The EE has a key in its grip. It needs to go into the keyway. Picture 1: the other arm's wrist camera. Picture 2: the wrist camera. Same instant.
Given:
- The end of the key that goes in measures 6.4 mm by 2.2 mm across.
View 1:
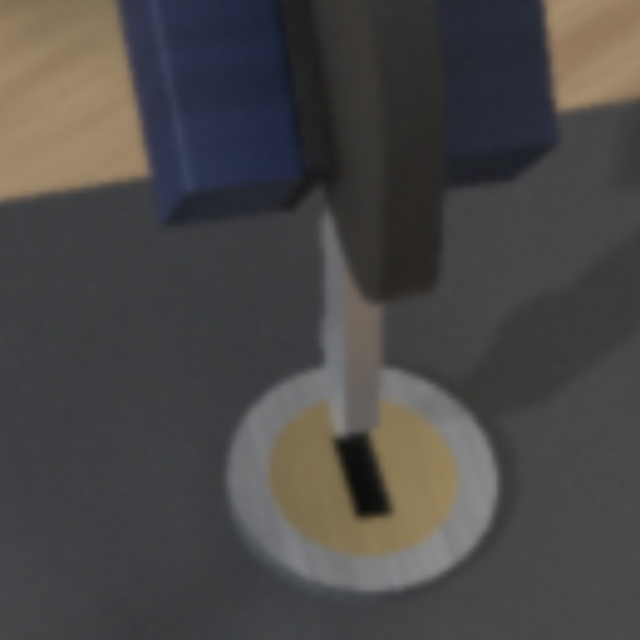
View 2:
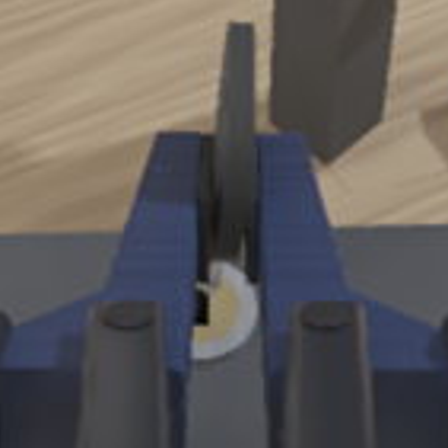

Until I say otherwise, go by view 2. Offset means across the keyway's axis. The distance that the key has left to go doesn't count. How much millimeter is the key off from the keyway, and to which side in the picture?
1.3 mm to the right

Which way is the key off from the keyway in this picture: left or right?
right

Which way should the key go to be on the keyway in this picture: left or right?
left

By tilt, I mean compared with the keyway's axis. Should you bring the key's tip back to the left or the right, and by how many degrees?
The right, 5°

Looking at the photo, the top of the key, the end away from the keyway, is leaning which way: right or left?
right

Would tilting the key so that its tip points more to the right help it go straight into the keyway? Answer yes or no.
yes

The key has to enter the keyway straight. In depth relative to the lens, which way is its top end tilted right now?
Toward the lens
